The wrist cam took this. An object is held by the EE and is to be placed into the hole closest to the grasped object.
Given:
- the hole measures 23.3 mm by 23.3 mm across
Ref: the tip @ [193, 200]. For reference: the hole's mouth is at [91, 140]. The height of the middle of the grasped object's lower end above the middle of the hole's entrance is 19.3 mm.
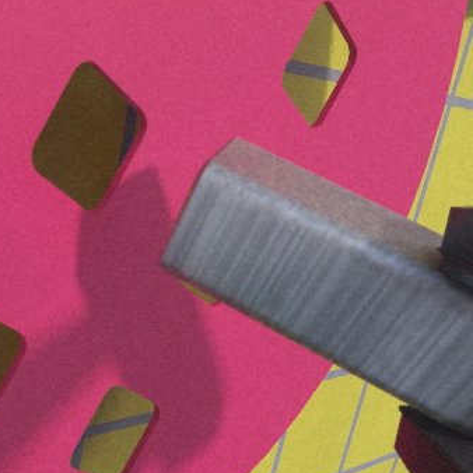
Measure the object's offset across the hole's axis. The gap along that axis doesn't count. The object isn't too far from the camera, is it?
Yes, it is.

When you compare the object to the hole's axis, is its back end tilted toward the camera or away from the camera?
away

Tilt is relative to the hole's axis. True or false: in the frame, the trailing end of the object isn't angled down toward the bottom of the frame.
False

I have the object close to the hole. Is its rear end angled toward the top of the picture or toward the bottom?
Bottom

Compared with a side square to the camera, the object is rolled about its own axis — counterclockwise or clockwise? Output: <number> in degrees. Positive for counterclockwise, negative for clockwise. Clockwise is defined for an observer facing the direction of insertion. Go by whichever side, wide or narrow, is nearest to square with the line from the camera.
23

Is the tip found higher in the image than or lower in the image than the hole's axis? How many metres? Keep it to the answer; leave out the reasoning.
0.007 m lower

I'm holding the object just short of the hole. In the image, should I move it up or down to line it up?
up
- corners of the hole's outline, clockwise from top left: [84, 51], [152, 120], [98, 219], [23, 162]
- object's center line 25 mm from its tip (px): [317, 263]
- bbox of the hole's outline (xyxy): [23, 51, 152, 219]
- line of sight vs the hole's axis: 41°
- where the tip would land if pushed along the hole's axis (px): [124, 183]
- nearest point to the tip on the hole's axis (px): [162, 153]
